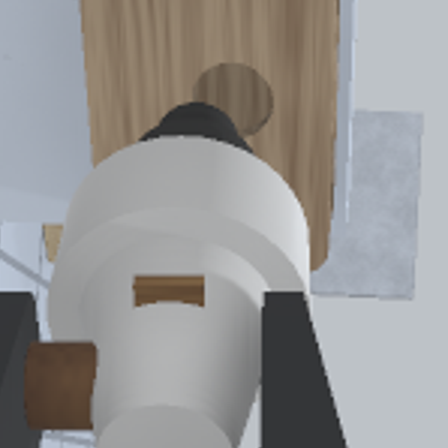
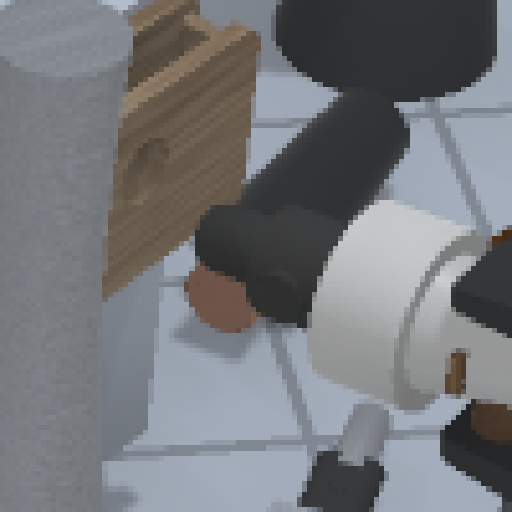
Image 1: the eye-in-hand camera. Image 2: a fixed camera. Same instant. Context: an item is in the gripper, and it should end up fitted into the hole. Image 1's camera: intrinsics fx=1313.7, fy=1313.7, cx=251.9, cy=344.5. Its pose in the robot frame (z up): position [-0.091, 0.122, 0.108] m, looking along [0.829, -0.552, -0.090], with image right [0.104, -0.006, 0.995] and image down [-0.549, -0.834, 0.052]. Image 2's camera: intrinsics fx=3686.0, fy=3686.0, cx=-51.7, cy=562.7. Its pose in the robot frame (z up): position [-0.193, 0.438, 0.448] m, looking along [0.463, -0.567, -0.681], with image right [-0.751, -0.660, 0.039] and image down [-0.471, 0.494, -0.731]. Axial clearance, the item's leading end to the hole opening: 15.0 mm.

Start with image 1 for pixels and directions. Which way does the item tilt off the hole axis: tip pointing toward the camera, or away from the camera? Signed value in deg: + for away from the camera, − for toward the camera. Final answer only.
-3
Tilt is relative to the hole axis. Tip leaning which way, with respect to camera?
Toward the camera.
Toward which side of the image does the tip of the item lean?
Left
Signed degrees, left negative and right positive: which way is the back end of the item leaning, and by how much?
+6°
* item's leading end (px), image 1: [197, 131]
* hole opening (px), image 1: [232, 101]
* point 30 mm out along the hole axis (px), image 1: [206, 191]
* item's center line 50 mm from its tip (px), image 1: [175, 353]
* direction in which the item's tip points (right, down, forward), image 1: [0.02, -0.62, 0.79]
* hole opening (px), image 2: [144, 172]
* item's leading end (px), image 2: [208, 231]
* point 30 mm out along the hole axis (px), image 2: [290, 251]
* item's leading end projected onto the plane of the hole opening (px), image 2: [136, 192]
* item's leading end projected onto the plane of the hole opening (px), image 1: [211, 89]
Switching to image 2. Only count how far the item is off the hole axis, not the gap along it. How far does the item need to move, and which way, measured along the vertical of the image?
3.5 mm toward the top
